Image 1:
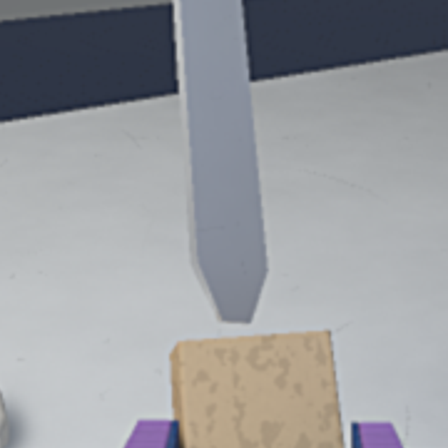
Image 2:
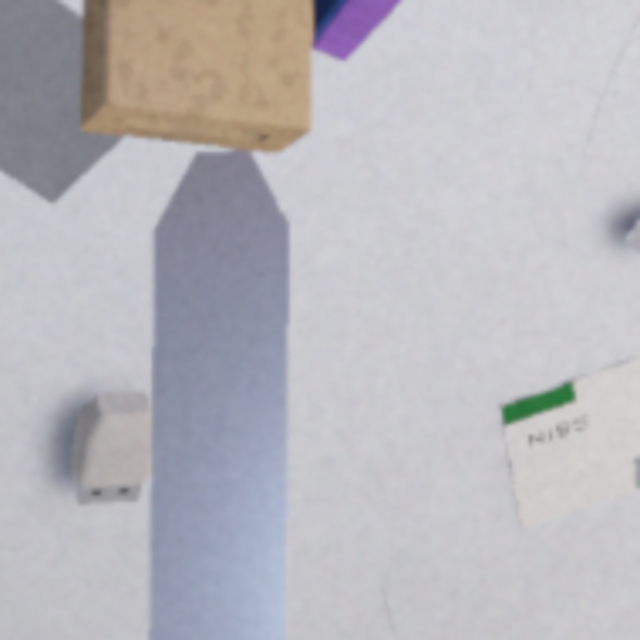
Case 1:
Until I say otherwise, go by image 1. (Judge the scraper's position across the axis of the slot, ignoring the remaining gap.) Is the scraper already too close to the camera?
Yes

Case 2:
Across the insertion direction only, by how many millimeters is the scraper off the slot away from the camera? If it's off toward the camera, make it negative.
-2.4 mm

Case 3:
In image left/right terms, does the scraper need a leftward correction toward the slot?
No

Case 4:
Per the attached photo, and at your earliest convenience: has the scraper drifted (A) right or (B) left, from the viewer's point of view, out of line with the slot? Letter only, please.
B

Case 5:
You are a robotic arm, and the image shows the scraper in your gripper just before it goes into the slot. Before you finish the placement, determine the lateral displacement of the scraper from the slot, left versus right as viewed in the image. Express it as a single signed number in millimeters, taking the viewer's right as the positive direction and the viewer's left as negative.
-1.9 mm
